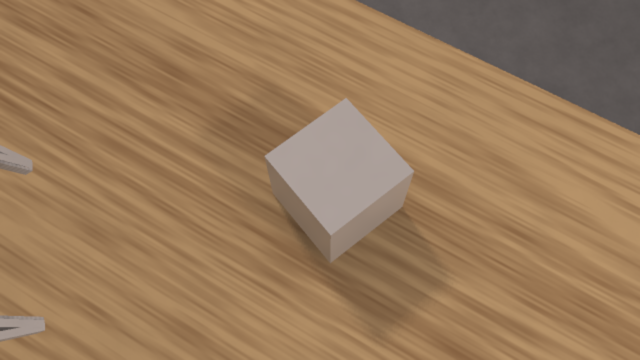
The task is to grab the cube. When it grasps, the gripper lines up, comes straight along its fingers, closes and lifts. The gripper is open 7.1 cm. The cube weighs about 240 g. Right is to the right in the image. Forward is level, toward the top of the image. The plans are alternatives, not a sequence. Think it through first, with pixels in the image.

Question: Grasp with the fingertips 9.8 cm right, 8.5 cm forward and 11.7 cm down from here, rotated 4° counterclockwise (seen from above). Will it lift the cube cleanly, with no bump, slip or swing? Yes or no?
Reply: Open fingertips: (259, 125) and (288, 216)
Their height above the table: 2.0 cm
Way in: clear.
The fingers overlap it by 1.3 cm from their tips.
They only catch its edge, so the first finger pushes it aside.
Answer: No

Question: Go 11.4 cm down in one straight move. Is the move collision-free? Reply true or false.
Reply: Path of the gripper's tip: (34, 242) to (113, 293)
Height above the table: 13.8 cm to 2.4 cm
Nothing is in the way.
Answer: true

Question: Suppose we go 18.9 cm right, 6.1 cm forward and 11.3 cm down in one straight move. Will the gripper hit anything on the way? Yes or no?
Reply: Path of the gripper's tip: (34, 242) to (408, 199)
Height above the table: 13.8 cm to 2.5 cm
After 14.6 cm, a finger hits the cube at (285, 152).
Answer: Yes
